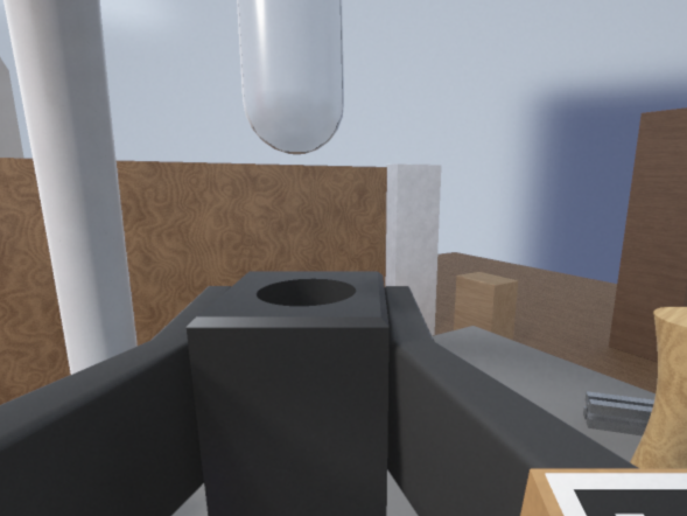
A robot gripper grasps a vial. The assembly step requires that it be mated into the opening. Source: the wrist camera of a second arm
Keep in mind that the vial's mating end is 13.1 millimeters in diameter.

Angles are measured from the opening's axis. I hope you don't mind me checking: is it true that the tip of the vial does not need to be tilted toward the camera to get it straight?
Yes
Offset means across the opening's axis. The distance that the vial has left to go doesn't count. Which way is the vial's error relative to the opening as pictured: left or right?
Left
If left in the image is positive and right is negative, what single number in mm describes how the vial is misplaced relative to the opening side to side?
+0.7 mm
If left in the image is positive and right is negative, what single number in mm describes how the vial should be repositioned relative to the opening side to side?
-0.7 mm
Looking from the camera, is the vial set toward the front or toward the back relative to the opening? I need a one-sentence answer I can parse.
It is set toward the front.
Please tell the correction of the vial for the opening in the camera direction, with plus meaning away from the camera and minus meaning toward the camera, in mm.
+4.7 mm
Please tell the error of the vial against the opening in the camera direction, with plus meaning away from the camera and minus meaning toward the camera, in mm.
-4.7 mm
